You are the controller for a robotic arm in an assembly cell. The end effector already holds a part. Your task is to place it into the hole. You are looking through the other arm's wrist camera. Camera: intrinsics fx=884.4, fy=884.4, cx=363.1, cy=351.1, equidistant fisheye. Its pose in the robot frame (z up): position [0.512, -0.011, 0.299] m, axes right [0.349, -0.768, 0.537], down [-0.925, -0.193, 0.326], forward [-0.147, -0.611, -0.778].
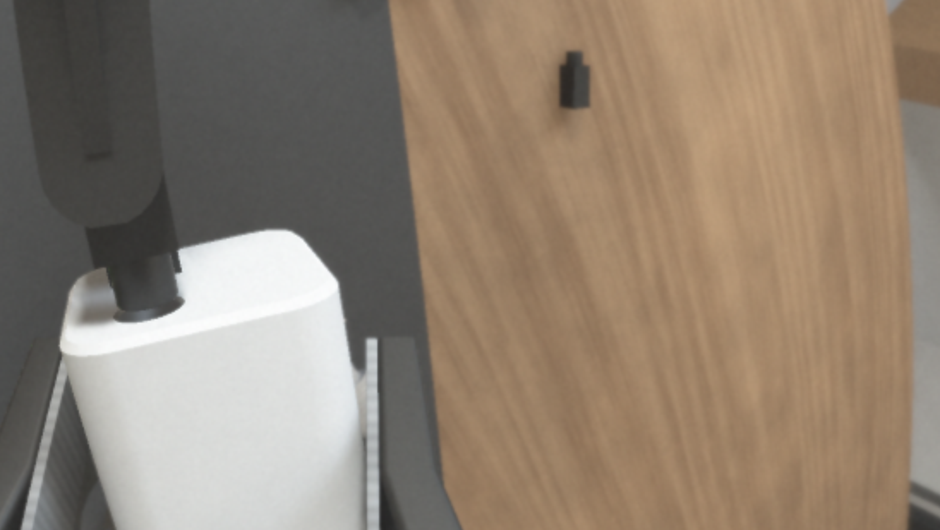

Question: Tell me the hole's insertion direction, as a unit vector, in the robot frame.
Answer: [-0.85, -0.52, 0.07]

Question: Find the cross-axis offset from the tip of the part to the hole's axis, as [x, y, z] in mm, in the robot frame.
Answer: [-0.1, 0.1, 0.0]
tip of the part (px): (148, 299)
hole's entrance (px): (149, 308)
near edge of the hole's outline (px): (151, 319)
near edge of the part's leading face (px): (150, 309)
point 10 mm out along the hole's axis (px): (130, 230)
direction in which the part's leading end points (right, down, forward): [0.14, 0.91, 0.39]
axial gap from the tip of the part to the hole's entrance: 1.1 mm
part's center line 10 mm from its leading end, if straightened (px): (130, 221)
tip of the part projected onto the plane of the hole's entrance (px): (150, 308)
